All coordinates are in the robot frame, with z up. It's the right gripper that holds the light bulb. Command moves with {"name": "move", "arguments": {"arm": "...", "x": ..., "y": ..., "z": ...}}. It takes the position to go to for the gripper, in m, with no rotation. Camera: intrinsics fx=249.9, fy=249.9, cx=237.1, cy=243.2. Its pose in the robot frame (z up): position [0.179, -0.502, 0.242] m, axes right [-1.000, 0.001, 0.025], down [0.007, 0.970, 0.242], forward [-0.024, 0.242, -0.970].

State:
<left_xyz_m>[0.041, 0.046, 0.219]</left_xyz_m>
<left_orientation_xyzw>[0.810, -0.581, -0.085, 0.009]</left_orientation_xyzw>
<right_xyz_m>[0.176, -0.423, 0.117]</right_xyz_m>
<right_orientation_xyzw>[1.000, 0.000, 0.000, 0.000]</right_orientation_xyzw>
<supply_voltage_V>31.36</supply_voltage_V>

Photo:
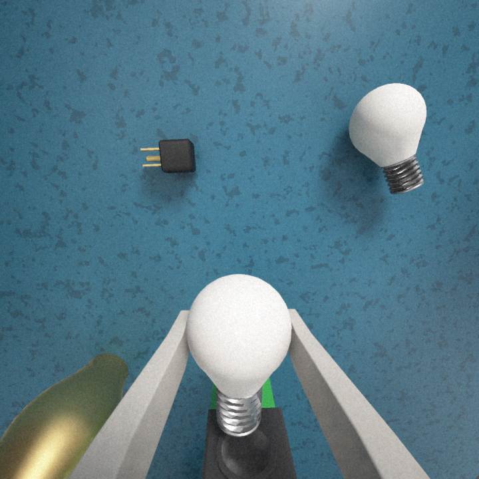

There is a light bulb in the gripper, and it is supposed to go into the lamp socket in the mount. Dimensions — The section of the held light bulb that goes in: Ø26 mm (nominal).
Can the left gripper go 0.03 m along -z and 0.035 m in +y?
{"name": "move", "arguments": {"arm": "left", "x": 0.041, "y": 0.081, "z": 0.189}}
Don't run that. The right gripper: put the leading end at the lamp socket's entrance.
{"name": "move", "arguments": {"arm": "right", "x": 0.172, "y": -0.412, "z": 0.127}}
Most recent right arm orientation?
[1.000, 0.000, 0.000, 0.000]
